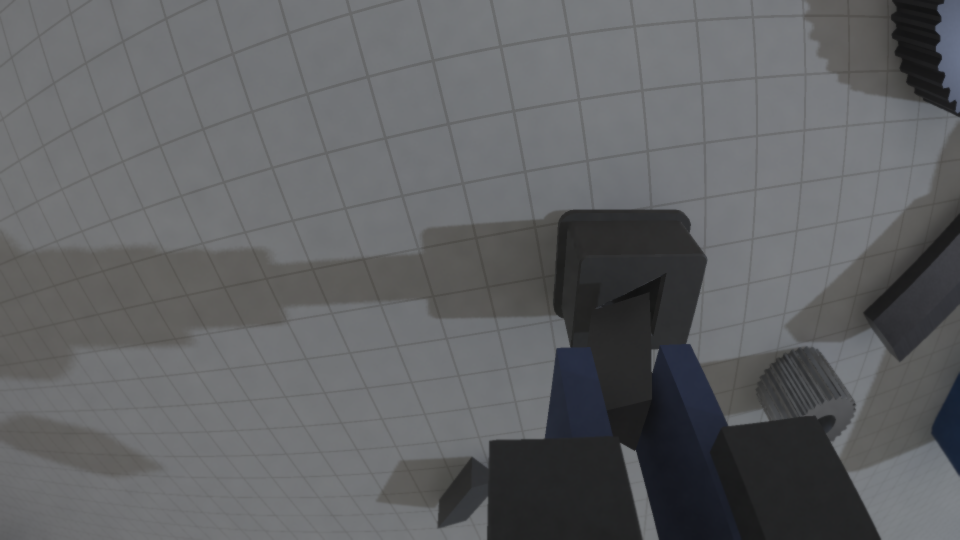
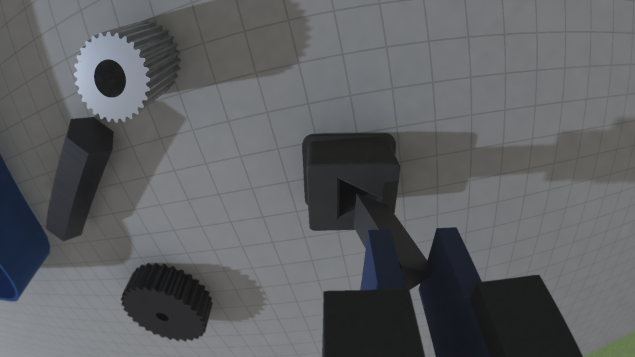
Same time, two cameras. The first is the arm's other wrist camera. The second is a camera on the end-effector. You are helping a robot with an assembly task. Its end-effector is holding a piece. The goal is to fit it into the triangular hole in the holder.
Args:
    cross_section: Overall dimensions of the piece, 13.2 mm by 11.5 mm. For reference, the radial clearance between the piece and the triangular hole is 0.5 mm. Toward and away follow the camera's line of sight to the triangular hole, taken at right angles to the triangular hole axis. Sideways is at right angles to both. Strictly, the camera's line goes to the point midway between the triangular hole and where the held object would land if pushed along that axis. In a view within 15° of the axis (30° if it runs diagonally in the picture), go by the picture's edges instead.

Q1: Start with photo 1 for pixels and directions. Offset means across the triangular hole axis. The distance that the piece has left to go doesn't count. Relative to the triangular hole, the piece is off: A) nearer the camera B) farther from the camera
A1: A
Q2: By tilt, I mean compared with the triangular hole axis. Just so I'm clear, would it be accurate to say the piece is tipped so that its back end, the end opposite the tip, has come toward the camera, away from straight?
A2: Yes
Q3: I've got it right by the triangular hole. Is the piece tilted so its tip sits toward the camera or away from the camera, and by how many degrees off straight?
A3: Tip away from the camera, 7°
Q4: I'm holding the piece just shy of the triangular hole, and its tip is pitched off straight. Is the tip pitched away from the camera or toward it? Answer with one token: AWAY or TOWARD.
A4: AWAY
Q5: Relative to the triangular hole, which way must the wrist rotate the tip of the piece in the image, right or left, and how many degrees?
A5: Left, 13 degrees
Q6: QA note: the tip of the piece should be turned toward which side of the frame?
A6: Left
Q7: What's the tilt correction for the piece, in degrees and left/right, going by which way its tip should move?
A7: 13° left
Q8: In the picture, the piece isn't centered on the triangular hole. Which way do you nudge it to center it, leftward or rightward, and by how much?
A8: Rightward, 3 mm
